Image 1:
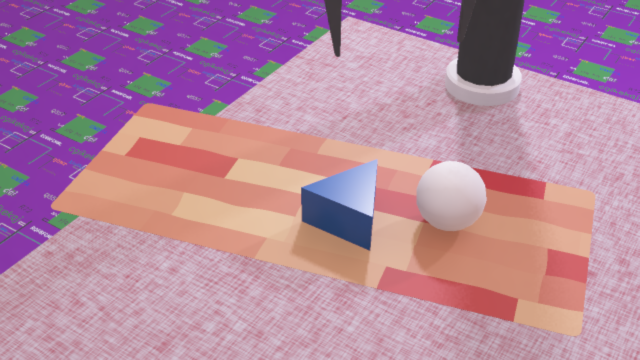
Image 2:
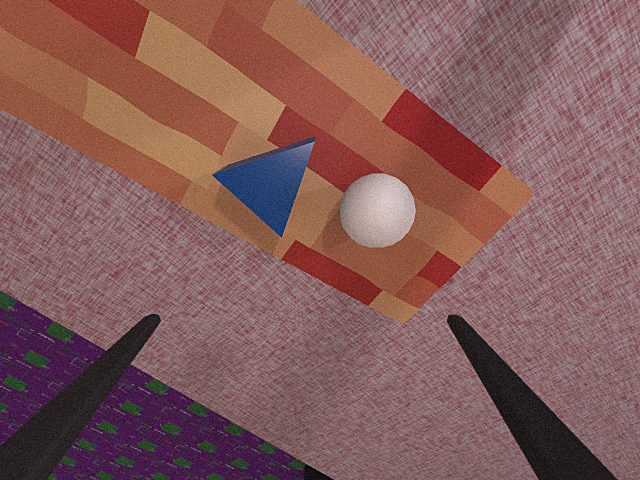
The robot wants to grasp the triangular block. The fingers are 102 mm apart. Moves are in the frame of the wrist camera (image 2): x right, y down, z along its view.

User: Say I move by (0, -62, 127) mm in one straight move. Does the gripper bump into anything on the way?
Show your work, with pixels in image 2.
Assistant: Path of the gripper's tip: (304, 318) to (312, 198)
Height above the table: 189 mm to 48 mm
After 128 mm, a finger hits the ball at (381, 205).
Answer: Yes.

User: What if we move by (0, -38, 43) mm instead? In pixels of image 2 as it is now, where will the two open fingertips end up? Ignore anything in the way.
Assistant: (209, 220) and (408, 221)
